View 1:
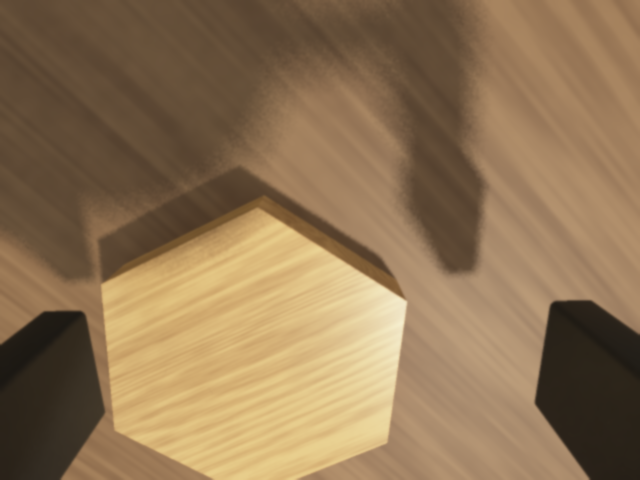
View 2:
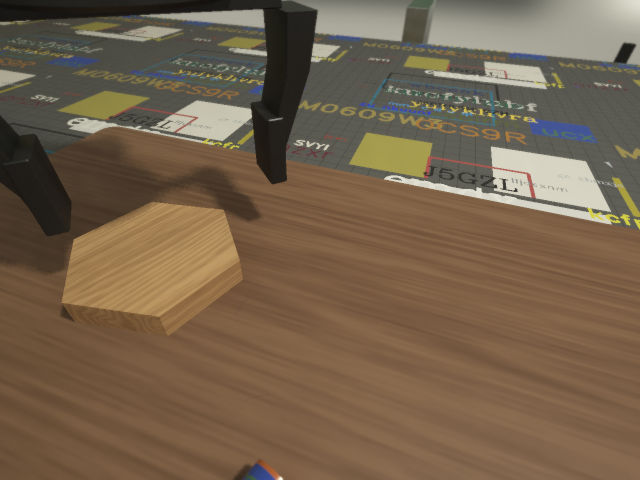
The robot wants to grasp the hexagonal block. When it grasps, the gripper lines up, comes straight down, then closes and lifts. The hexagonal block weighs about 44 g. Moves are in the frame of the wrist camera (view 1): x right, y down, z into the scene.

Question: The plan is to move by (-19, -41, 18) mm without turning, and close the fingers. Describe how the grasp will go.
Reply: It slips out as the fingers close.

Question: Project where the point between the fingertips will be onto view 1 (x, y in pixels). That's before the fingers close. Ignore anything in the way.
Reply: (245, 180)
